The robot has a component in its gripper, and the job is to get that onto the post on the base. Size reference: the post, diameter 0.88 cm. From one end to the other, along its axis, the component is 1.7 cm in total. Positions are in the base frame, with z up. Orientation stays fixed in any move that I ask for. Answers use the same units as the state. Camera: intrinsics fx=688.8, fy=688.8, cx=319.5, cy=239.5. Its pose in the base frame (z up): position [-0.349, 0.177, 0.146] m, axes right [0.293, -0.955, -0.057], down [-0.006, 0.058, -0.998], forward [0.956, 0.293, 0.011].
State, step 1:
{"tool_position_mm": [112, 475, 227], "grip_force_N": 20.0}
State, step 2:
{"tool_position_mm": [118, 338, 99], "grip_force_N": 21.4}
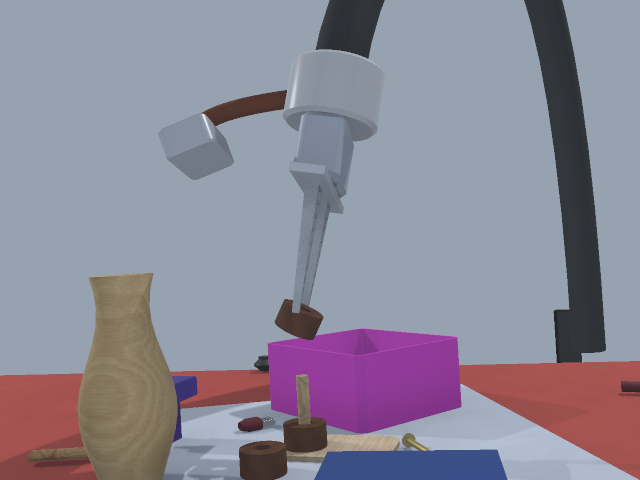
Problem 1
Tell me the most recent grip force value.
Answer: 21.4 N
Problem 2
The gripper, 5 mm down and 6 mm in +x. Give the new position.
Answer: [124, 338, 94]
